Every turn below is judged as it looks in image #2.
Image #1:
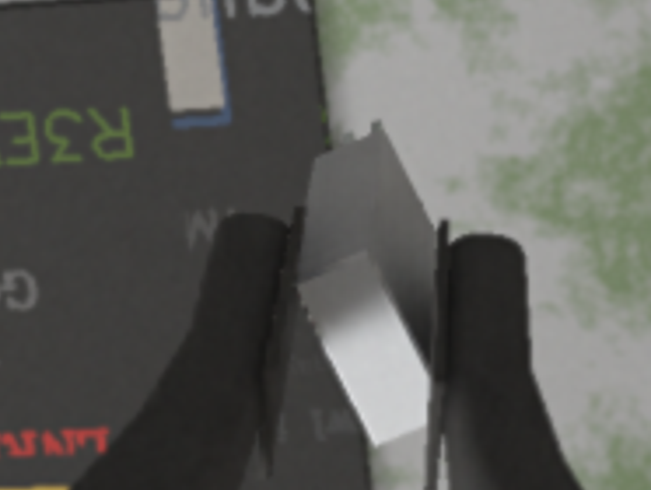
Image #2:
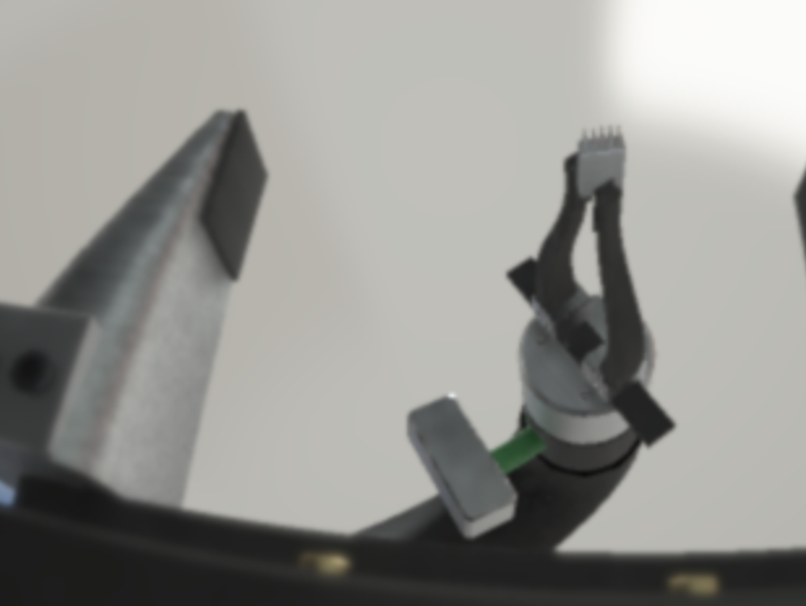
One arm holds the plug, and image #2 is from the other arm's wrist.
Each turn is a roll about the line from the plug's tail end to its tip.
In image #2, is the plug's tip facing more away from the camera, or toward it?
toward

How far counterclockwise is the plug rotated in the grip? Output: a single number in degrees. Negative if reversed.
-29.6
